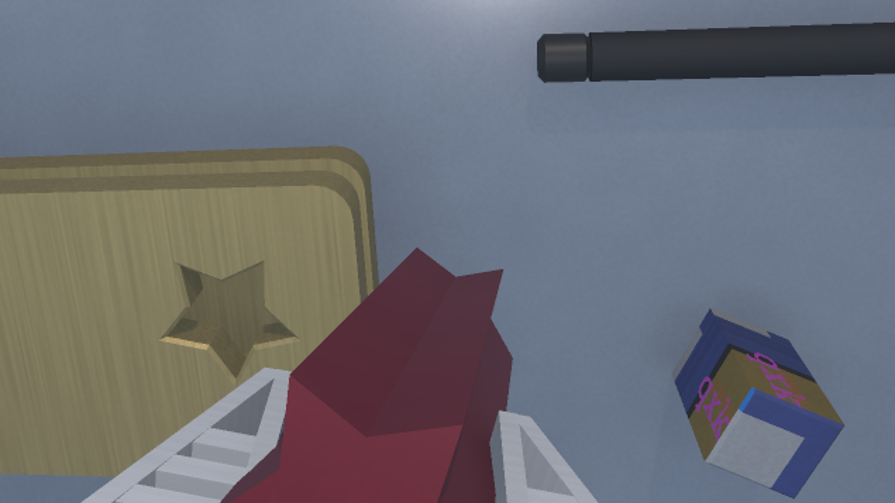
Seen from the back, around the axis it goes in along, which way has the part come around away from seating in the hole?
Clockwise
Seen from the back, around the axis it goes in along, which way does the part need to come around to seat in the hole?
Counterclockwise
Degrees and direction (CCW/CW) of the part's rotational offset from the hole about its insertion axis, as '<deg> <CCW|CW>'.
14 CW
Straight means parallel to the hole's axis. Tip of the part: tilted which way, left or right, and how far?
9° to the right
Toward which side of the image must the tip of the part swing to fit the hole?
Left
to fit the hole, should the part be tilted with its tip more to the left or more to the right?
left
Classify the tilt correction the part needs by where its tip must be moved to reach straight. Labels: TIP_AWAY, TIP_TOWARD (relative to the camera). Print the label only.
TIP_TOWARD
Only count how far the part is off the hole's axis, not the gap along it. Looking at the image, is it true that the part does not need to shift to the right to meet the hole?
Yes
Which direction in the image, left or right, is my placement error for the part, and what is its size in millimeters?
Right, 34.2 mm
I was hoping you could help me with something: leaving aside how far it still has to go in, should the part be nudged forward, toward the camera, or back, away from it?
back
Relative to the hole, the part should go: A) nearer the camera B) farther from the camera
B
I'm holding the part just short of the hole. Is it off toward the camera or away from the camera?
It's off toward the camera.
